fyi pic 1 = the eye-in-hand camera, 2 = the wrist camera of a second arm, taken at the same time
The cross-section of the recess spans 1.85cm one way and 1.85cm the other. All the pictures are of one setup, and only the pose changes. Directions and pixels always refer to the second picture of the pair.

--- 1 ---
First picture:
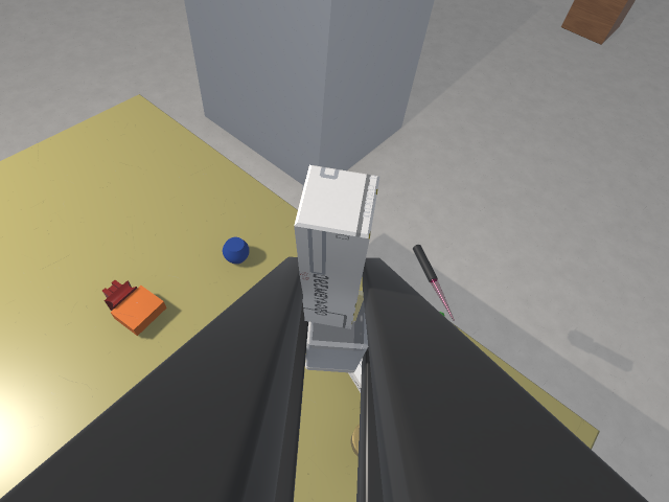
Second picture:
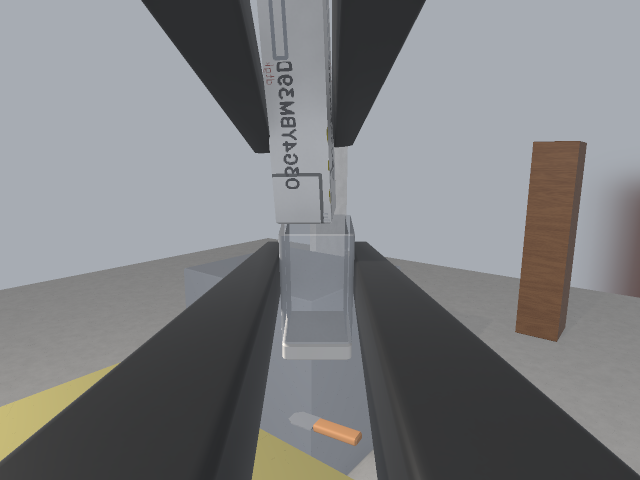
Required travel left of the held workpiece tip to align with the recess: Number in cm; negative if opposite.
-0.29
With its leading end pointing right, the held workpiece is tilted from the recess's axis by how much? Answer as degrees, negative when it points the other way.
+2.7
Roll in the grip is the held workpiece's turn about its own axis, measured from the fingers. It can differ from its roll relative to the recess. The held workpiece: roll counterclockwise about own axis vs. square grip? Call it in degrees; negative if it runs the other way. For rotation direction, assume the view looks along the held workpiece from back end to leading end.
-9.6

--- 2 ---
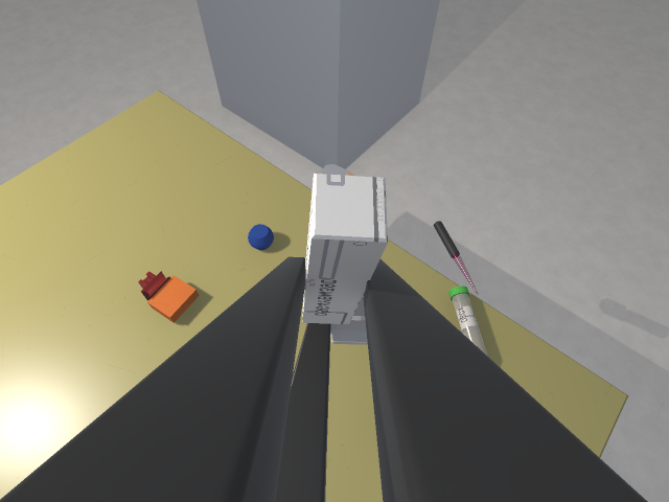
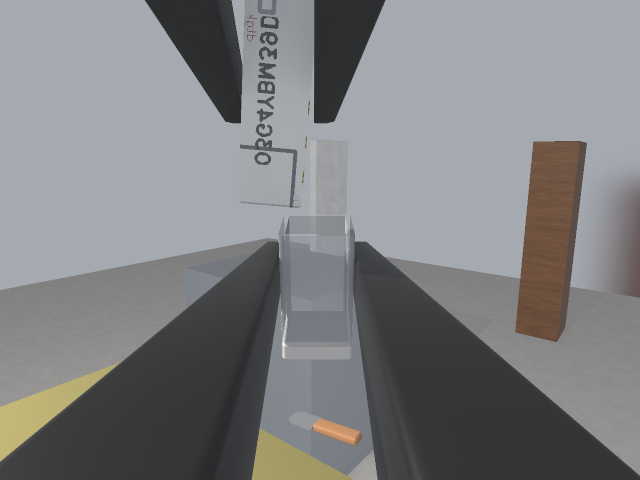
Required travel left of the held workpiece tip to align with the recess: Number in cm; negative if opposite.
-1.31
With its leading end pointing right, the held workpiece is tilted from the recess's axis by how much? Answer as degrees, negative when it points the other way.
-5.4
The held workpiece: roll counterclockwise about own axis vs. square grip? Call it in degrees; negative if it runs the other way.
0.0
